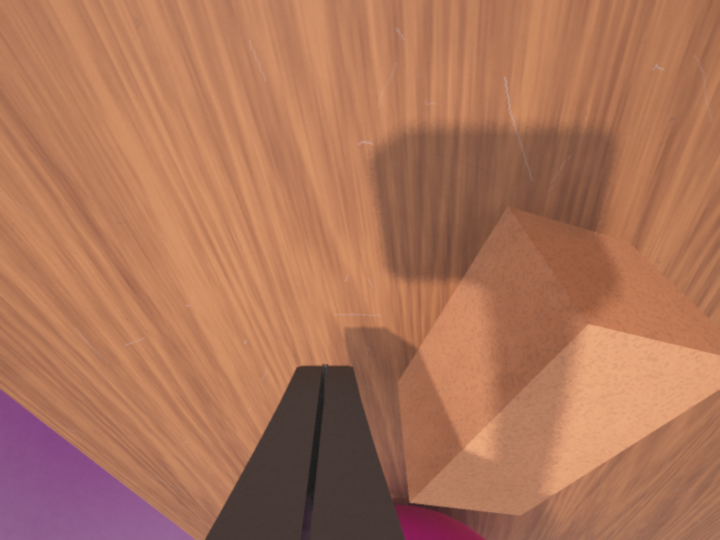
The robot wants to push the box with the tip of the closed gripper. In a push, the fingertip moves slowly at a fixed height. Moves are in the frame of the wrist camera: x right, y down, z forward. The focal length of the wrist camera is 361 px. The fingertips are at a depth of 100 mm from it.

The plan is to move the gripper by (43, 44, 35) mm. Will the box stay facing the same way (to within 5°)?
No

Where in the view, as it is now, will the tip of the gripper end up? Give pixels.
(449, 463)

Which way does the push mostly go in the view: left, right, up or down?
right

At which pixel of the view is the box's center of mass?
(514, 376)
